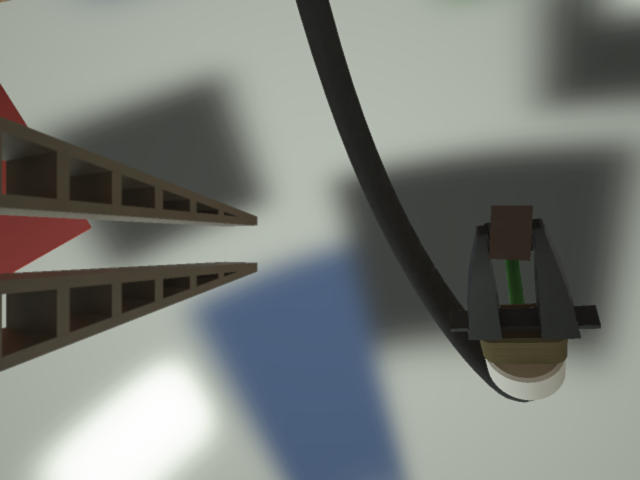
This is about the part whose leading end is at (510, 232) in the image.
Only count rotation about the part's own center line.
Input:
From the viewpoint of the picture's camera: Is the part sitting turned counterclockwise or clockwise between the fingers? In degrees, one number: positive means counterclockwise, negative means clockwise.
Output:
-8.6
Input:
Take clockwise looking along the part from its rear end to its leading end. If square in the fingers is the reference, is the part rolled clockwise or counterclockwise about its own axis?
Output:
counterclockwise
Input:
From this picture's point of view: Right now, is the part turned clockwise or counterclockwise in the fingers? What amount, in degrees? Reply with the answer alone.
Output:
clockwise, 8.6°
